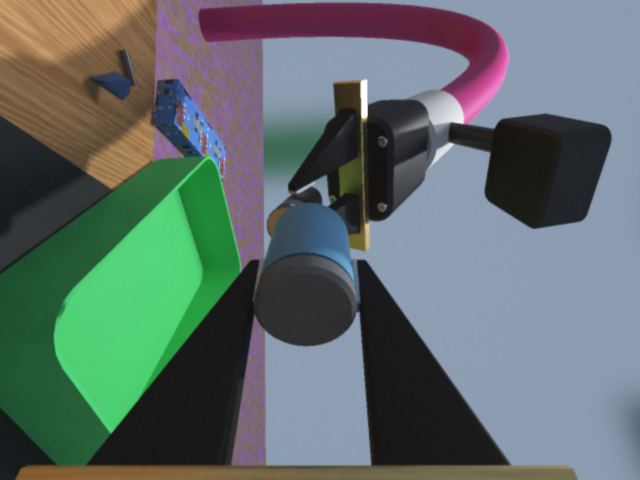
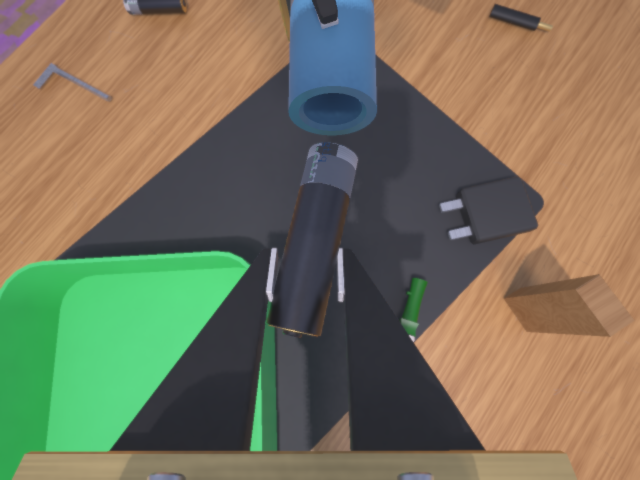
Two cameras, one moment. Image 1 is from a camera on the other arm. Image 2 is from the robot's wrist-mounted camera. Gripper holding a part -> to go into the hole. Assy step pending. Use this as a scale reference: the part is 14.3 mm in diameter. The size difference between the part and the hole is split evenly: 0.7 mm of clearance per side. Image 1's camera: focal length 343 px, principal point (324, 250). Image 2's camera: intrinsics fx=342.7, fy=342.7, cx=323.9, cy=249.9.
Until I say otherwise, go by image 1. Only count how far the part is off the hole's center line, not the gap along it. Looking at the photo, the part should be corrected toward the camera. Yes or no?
Yes
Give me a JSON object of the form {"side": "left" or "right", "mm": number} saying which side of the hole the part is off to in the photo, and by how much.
{"side": "left", "mm": 7.9}
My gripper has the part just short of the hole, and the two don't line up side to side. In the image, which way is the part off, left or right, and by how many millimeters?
Left, 7.9 mm
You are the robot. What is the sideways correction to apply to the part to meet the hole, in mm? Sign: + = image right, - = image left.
+7.9 mm
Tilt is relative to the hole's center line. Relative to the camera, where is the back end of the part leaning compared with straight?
Away from the camera
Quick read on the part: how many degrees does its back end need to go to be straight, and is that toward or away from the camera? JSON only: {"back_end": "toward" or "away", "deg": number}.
{"back_end": "toward", "deg": 11}
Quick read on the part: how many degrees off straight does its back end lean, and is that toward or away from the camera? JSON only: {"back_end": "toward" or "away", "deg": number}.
{"back_end": "away", "deg": 11}
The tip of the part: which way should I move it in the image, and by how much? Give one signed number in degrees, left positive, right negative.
-7°
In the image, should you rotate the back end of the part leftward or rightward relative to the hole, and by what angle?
Leftward, 7°
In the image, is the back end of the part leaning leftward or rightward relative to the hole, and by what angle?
Rightward, 7°
